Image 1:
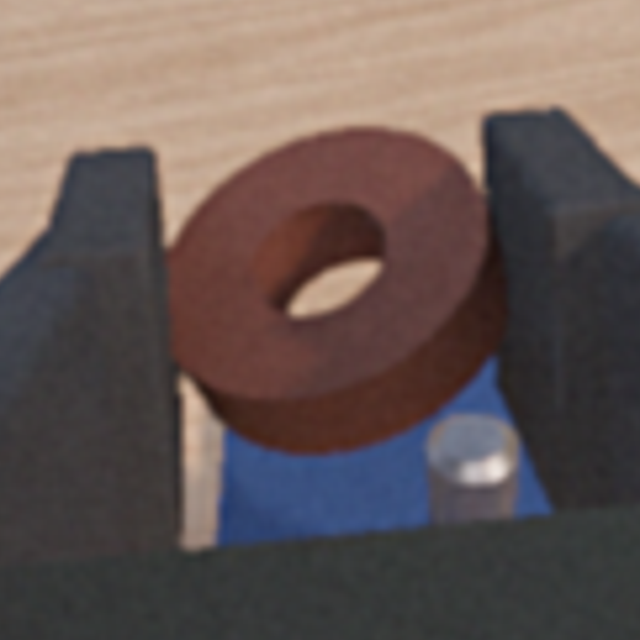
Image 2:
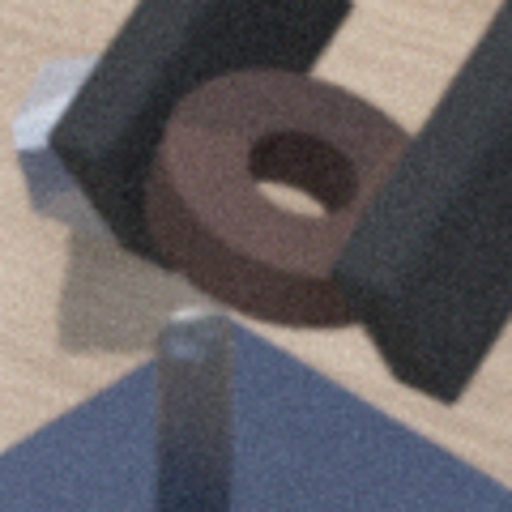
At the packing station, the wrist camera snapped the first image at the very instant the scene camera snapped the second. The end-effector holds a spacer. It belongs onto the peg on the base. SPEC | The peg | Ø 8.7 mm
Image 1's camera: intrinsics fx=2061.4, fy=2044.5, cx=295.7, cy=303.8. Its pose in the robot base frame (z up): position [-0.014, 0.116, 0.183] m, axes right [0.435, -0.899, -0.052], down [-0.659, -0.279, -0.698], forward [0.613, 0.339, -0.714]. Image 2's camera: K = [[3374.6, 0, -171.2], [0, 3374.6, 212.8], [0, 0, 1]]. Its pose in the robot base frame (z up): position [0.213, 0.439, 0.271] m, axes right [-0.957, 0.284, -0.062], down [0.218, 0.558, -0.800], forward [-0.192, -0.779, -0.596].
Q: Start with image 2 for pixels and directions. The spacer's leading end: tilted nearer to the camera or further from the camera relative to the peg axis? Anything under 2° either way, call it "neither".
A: further
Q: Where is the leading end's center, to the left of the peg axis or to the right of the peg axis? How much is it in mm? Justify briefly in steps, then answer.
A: Leading end at (279, 226), peg at (194, 326)
Gap along the axis ≈ 18.8 mm
Pushed straight on, it lands at (276, 362)
Its miss has a component of 83.1 px to the right
Scale that way ≈ 9.09 px/mm
Offset = 83.1 / 9.09 = 9.1 mm
Final answer: right, 9.1 mm
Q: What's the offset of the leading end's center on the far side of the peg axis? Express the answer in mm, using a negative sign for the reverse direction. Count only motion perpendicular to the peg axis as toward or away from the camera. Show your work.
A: Image 2: leading end at (279, 226), peg at (194, 326)
Image 1: leading end at (350, 317), peg at (472, 438)
Let g be the gap along the axis, d the offset away from image 2's camera, and s the offset to the right in image 2
s ≈ 9.2 mm
In image 2 it looks 10.7 mm out along the axis: 0.78 g + 0.63 d - 0.01 s = 10.7
In image 1 it looks 10.5 mm out along the axis: 0.65 g - 0.53 d - 0.54 s = 10.5
Solving: g = 18.8 mm, d = -6.1 mm
Final answer: -6.1
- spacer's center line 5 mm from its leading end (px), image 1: (331, 282)
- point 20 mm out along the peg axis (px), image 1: (474, 291)
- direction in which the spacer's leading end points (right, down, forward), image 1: [0.34, 0.61, 0.72]
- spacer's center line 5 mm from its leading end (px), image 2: (293, 194)
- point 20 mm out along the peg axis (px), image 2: (194, 181)
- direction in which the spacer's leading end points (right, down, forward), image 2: [-0.19, 0.67, 0.72]
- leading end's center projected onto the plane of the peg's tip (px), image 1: (357, 454)
